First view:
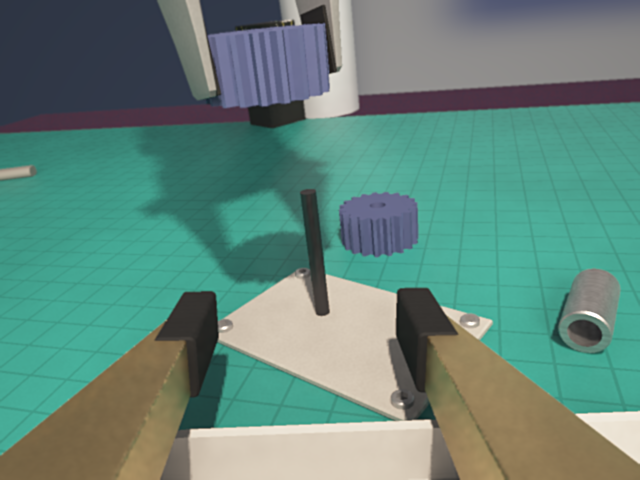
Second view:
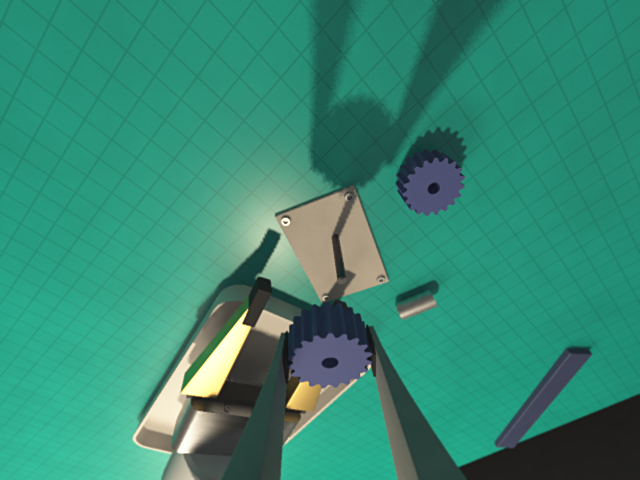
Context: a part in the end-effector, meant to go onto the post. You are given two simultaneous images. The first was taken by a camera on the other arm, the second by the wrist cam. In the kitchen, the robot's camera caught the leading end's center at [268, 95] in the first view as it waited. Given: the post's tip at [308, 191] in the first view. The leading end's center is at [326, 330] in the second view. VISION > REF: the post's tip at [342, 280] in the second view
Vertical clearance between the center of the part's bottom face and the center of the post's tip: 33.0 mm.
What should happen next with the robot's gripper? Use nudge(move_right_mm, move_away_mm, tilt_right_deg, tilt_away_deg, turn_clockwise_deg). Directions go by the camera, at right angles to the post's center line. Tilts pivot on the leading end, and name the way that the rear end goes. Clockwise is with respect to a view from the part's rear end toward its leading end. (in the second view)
nudge(10.6, -1.7, -1, 0, 0)
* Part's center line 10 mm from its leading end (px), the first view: [264, 59]
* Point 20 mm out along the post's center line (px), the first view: [300, 131]
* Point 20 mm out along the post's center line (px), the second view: [346, 305]
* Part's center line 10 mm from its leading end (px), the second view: [328, 347]
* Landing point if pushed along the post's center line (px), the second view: [323, 284]
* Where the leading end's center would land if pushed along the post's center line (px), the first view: [283, 201]
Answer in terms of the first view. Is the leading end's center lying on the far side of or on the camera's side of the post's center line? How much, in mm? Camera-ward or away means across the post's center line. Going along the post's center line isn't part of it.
7.0 mm to the camera's side
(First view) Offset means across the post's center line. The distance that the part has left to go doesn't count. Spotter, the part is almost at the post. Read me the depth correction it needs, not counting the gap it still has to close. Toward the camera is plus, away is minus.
-7.0 mm
